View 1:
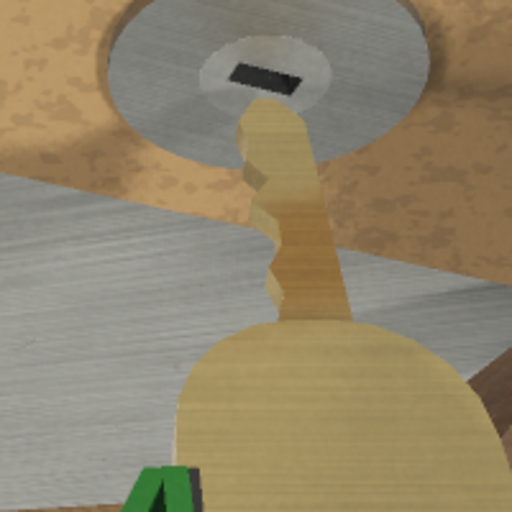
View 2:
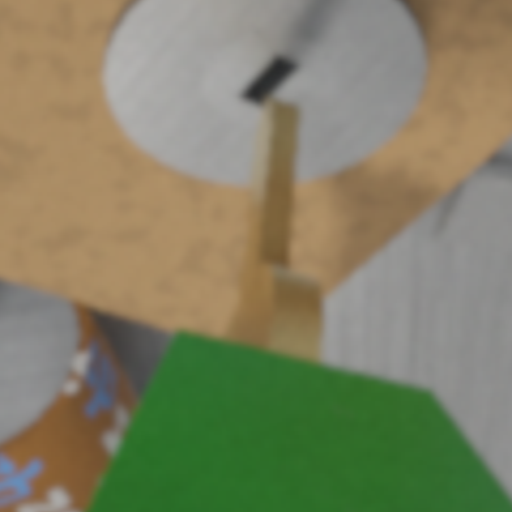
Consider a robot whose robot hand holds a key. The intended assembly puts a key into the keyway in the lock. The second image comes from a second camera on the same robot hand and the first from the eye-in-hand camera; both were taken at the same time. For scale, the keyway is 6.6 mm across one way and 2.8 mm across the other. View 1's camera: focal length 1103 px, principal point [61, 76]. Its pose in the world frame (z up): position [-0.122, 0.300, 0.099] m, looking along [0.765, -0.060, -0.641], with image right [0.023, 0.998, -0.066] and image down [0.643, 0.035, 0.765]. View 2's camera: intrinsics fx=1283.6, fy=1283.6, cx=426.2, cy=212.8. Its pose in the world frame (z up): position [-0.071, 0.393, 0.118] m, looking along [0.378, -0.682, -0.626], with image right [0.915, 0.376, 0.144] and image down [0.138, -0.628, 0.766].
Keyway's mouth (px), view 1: [265, 79]
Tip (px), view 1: [263, 108]
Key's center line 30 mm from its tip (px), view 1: [319, 386]
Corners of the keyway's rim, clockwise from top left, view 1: [238, 61], [303, 78], [290, 95], [226, 80]
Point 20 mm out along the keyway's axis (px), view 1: [277, 262]
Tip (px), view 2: [278, 107]
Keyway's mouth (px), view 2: [268, 81]
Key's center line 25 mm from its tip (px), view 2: [259, 307]
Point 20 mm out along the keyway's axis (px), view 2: [284, 247]
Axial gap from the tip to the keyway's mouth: 3.0 mm
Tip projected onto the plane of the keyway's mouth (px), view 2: [275, 84]
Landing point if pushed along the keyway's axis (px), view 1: [261, 84]

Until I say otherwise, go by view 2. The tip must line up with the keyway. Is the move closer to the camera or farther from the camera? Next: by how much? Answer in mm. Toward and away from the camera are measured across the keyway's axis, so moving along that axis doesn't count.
Closer, 0.5 mm

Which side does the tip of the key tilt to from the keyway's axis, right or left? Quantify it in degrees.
Right, 7.0°

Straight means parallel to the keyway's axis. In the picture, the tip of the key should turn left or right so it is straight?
left

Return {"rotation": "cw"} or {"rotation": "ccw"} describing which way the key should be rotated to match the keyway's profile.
{"rotation": "cw"}

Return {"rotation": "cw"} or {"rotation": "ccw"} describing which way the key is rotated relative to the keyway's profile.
{"rotation": "ccw"}

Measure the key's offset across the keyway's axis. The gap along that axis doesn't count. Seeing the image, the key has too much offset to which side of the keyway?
The right

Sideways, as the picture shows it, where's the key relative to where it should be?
Too far right

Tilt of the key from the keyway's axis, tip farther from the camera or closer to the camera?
Farther

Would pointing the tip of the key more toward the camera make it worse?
No
